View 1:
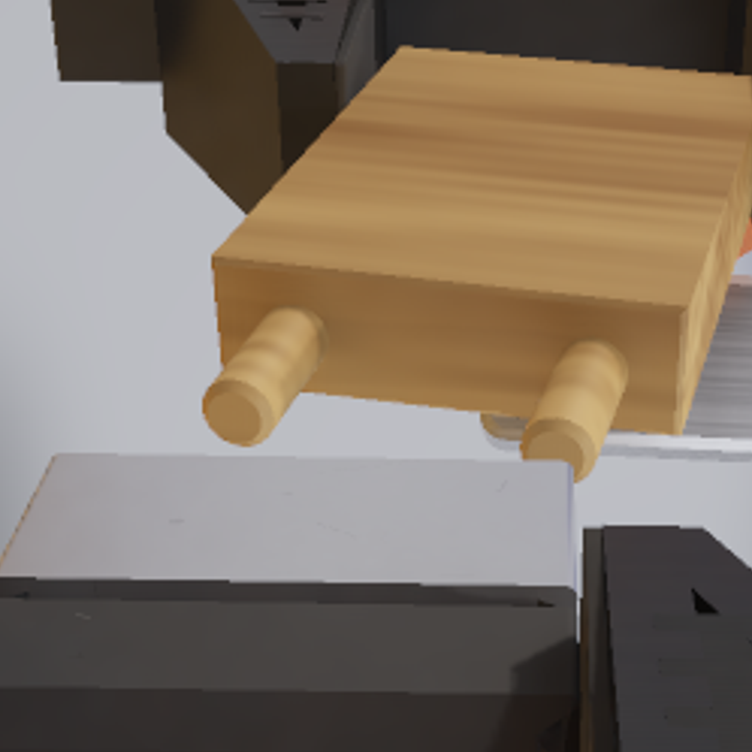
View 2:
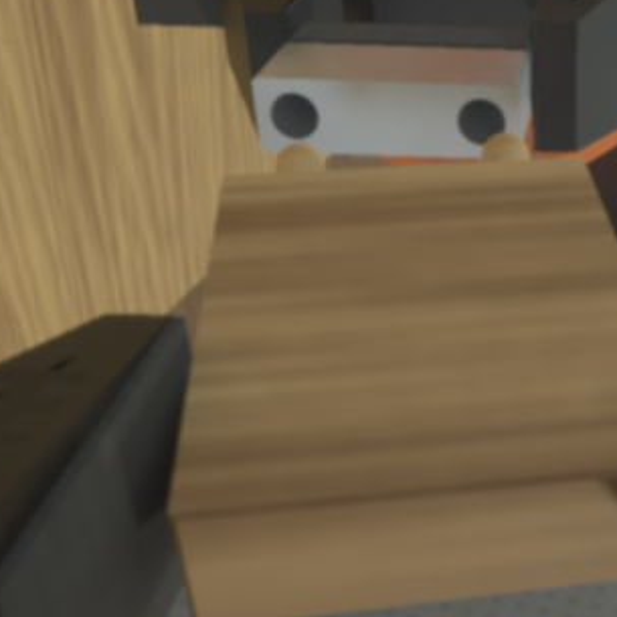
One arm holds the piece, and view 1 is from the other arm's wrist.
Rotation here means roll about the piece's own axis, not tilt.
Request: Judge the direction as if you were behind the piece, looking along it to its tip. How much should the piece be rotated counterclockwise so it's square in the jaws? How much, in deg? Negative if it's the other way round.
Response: 0
